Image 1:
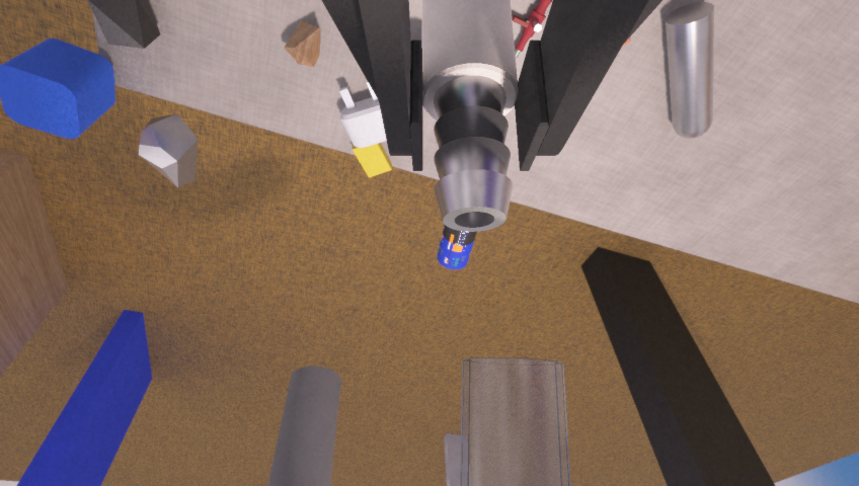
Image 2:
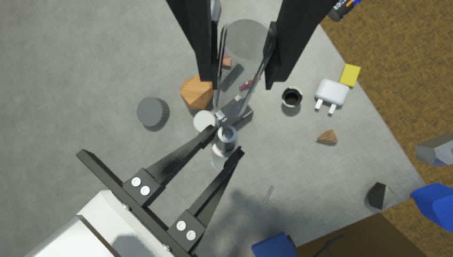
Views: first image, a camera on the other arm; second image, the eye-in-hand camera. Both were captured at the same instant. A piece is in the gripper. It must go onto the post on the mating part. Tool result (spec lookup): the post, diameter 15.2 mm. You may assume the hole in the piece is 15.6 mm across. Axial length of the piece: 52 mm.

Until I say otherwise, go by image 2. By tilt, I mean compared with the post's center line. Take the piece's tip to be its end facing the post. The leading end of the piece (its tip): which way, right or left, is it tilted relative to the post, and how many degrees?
Left, 3°
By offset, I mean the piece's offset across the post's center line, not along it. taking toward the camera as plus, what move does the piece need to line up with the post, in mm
+9.4 mm
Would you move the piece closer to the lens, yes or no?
Yes
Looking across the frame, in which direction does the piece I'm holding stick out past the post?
To the left.
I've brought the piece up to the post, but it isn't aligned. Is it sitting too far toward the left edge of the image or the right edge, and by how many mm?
The left edge, 2.2 mm
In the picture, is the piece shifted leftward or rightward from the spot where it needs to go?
It's shifted leftward.
